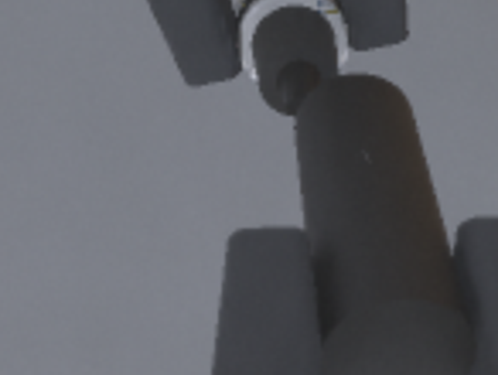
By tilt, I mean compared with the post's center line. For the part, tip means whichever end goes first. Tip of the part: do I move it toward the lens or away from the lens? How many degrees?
Away from the lens, 3°

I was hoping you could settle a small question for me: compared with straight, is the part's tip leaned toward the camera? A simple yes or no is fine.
Yes

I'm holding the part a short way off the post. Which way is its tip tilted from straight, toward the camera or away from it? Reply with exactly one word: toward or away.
toward

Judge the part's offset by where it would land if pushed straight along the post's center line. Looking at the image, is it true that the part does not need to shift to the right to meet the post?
Yes

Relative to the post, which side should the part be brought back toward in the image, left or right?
Left

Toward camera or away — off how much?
3 mm away from the camera.
